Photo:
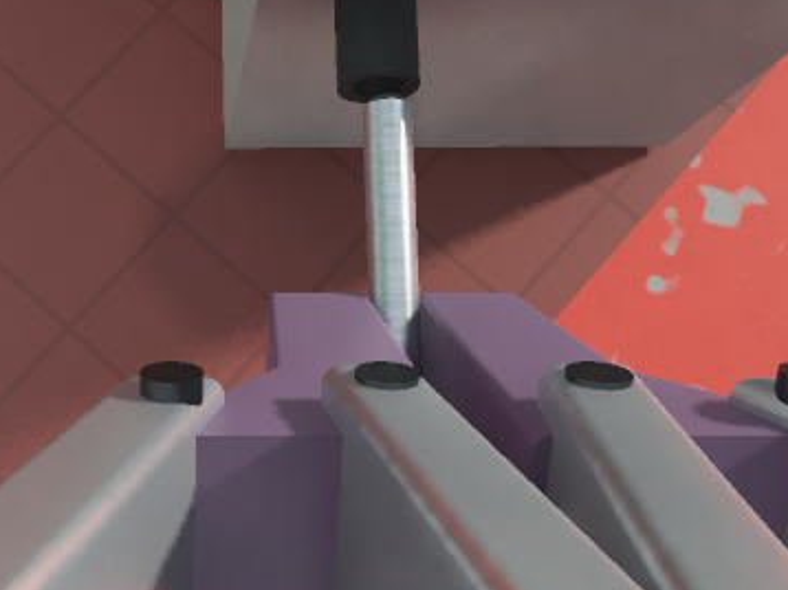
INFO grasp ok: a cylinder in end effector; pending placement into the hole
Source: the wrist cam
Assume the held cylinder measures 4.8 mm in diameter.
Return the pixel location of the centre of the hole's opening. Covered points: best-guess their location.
(378, 88)

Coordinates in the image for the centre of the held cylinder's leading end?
(386, 99)

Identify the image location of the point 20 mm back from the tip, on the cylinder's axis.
(393, 296)

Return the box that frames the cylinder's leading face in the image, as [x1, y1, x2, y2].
[370, 93, 402, 105]

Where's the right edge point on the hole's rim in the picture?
(405, 85)

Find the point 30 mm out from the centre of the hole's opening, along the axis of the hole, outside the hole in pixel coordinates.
(390, 385)

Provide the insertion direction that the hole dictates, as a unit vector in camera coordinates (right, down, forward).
[0.00, -0.99, 0.15]

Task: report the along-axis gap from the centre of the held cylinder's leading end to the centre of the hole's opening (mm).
1.4 mm

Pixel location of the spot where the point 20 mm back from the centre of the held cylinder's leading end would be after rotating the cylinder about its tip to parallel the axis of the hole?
(394, 296)

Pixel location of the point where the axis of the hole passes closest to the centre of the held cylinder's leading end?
(378, 101)

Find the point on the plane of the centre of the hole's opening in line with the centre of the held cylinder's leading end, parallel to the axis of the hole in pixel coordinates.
(386, 86)

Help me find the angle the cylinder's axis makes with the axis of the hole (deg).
0°
